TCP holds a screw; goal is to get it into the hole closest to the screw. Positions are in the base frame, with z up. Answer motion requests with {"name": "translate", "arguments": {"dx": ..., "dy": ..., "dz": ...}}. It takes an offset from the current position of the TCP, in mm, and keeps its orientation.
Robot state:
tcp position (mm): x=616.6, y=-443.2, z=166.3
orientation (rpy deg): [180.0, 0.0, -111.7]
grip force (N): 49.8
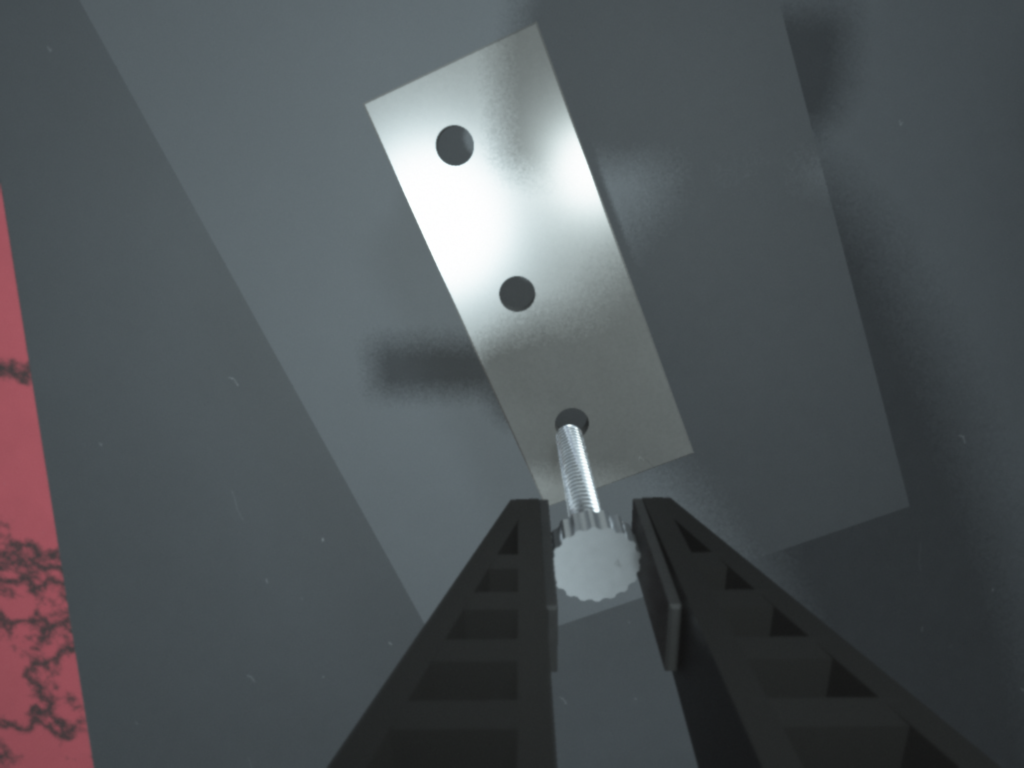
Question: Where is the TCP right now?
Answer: x=616.6, y=-443.2, z=166.3
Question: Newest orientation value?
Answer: [180.0, 0.0, -111.7]
